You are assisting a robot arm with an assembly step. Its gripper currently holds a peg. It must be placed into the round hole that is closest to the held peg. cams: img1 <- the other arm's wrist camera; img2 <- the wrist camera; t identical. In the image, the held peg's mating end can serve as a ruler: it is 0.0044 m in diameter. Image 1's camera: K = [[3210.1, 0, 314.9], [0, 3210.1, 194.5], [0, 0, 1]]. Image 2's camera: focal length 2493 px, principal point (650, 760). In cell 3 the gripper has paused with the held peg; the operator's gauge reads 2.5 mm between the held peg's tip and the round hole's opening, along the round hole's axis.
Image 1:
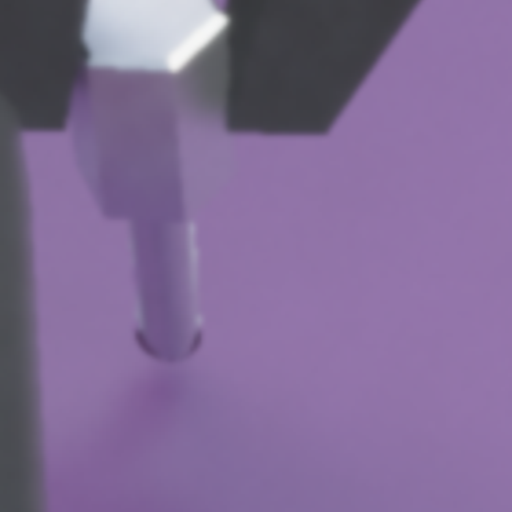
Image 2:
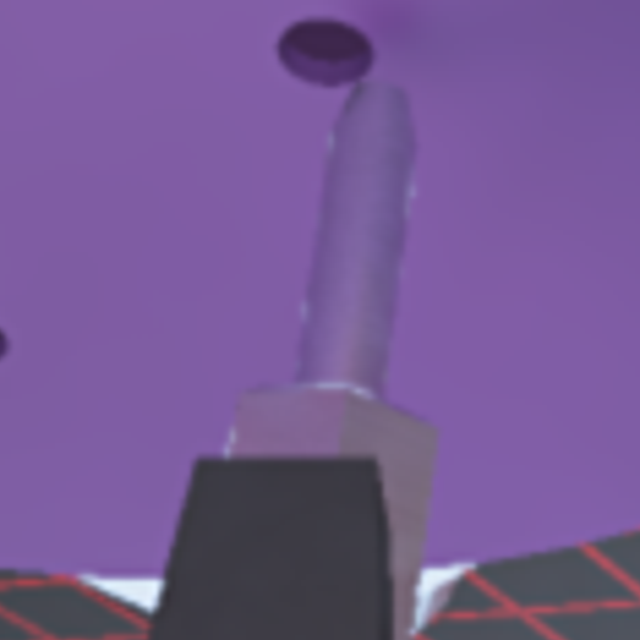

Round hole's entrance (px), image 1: (167, 334)
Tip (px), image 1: (171, 345)
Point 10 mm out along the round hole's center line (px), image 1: (186, 251)
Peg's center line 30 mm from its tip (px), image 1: (144, 49)
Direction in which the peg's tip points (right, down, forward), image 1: [0.03, 0.68, 0.73]
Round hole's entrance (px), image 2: (325, 53)
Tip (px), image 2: (380, 95)
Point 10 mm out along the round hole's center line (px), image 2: (313, 208)
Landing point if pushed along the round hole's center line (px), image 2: (382, 57)
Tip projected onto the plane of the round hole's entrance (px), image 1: (167, 366)

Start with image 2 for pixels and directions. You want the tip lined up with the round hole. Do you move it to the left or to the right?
Left

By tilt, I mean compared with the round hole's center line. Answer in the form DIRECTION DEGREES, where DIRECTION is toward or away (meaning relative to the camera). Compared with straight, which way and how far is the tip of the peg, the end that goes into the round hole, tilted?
toward 11

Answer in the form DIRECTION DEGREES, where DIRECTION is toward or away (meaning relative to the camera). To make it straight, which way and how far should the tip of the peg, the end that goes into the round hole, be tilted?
away 11

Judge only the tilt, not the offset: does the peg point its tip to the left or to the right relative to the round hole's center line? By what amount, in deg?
Right, 4 degrees

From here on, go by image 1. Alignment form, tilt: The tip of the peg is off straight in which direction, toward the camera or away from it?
The tip is off straight by 2° toward the camera.
